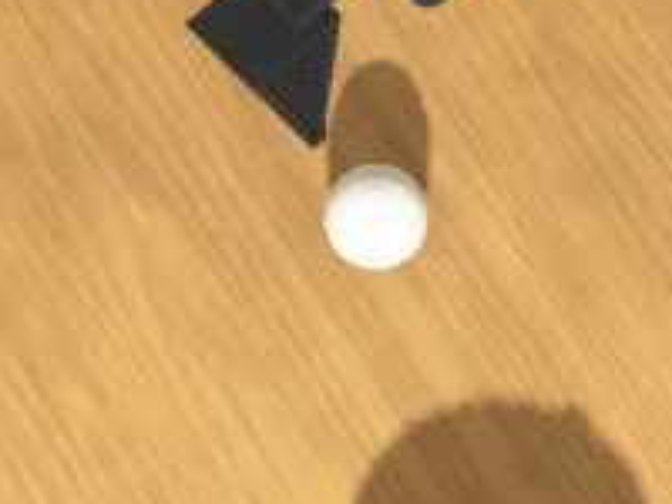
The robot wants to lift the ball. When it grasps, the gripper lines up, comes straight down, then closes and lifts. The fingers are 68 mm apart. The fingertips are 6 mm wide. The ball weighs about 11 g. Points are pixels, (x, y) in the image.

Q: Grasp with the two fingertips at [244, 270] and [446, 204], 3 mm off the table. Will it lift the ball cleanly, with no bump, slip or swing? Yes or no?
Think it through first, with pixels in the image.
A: Way in: clear.
The fingers overlap it by 30 mm from their tips.
Width at the pads: 32 mm
Once gripped, the pads press on it head-on.
Weight: about 11 g
Center of mass: [376, 216], 2 mm horizontally from the middle of where it's gripped
The pads can hold that.
Answer: Yes
